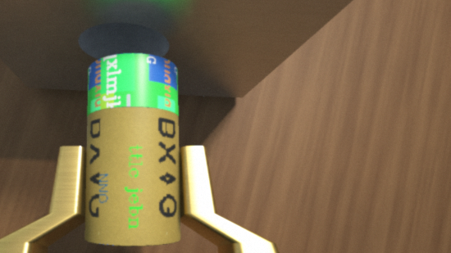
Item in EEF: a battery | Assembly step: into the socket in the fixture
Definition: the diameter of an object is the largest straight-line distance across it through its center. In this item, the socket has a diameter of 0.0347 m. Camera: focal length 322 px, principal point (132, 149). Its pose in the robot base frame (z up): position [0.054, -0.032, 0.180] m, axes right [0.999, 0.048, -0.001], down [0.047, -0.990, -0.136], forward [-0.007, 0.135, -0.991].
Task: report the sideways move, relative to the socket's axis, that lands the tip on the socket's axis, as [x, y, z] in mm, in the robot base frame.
[-3.9, 0.0, -2.0]

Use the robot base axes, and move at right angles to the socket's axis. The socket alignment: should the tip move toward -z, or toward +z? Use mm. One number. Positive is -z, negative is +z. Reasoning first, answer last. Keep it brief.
Move to the right ≈ -3.9 mm, along [1.00, 0.00, -0.04]
Move further from the camera ≈ 2.2 mm, along [-0.04, 0.00, -1.00]
z: -3.9 × -0.04 + 2.2 × -1.0 = -2.0 mm
Answer: 2.0

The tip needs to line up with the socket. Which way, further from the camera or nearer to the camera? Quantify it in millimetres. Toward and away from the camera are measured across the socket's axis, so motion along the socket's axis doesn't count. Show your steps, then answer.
Tip at (132, 71), socket at (123, 46)
Gap along the axis ≈ 10.7 mm
Pushed straight in, it lands at (134, 44)
Its miss has a component of 2.6 px nearer to the camera
Scale that way ≈ 1.2 px/mm
Offset = 2.6 / 1.2 = 2.2 mm
Answer: 2.2 mm further

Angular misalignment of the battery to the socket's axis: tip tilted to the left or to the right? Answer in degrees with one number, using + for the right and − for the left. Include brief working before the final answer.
Tip at (132, 71)
50 mm back along its center line: (132, 207)
If it were straight, that would be at (126, 207)
The difference has a component of 6.8 px to the right
At about 2.84 px/mm, that's 6.8 / 2.84 = 2.4 mm
Its tail end leans asin(2.4 / 50) = 3° that way, so its tip points to the left
Answer: -3

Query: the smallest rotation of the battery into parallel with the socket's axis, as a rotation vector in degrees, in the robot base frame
[0, 0, -3]

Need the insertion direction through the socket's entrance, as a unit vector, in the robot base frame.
[0.00, 1.00, 0.00]

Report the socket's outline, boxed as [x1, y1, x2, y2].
[78, 22, 169, 64]

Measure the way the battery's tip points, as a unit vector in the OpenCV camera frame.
[0.00, -0.99, 0.14]

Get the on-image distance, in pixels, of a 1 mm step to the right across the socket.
2.6
